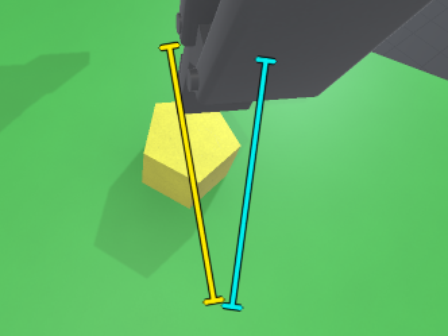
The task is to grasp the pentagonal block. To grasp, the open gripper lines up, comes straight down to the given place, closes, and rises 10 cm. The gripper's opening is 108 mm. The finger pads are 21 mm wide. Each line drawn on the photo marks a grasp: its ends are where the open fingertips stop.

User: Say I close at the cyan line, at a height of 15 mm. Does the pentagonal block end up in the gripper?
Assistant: No
